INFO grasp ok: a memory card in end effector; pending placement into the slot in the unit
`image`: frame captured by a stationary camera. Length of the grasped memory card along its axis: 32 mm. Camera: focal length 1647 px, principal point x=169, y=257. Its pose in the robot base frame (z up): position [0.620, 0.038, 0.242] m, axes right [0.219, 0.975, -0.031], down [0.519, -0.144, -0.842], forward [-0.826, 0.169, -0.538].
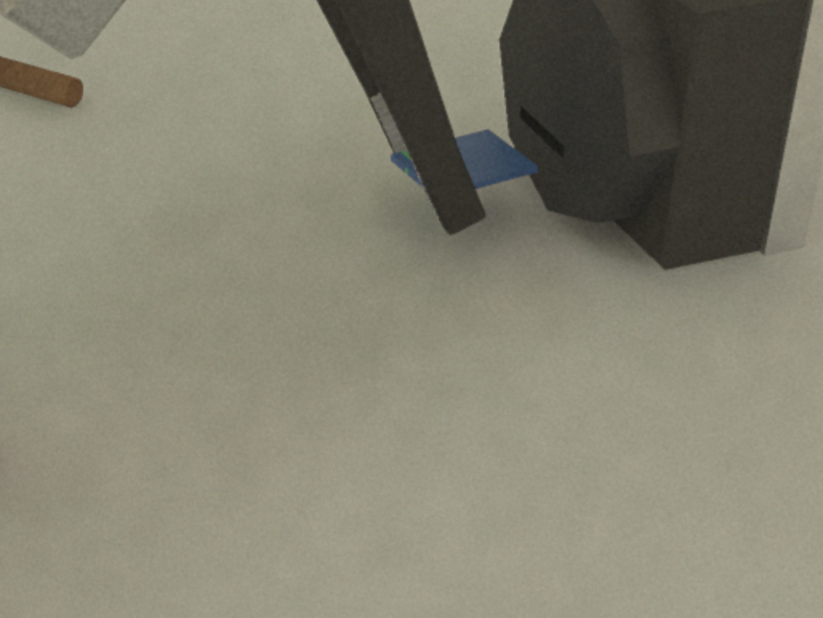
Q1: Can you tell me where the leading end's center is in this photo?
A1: x=512, y=150
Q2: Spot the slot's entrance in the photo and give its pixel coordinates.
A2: x=541, y=131
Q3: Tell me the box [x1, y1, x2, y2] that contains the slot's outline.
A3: [519, 104, 564, 159]
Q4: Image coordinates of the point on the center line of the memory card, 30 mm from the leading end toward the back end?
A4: x=419, y=175
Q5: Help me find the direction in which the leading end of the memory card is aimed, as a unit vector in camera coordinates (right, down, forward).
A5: [0.91, -0.25, 0.32]
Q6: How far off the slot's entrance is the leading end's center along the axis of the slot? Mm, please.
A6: 8.0 mm
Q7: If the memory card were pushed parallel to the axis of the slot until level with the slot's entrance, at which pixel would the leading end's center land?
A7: x=538, y=145
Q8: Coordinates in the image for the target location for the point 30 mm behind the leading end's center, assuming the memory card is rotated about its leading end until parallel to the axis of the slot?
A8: x=412, y=168
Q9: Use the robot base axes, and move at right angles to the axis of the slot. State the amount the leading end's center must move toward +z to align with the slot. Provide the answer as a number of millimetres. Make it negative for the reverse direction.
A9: +4.7
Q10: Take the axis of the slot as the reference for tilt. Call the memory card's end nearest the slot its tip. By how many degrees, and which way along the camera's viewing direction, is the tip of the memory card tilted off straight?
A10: 6° away from the camera
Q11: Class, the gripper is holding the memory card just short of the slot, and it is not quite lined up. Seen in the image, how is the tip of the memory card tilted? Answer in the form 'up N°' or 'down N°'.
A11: up 4°
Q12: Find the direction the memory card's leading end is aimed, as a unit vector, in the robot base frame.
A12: [-0.20, 0.98, 0.01]
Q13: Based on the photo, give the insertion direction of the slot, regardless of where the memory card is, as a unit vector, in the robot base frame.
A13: [-0.07, 1.00, 0.00]
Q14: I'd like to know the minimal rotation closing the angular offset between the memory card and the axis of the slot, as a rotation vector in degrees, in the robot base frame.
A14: [0, 0, -7]
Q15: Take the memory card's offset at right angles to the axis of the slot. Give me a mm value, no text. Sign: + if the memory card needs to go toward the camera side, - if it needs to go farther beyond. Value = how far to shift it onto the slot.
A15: 3.0
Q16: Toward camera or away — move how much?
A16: 3.0 mm toward the camera.
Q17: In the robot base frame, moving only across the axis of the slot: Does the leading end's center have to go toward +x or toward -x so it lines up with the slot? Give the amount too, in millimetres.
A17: +x, 0.6 mm
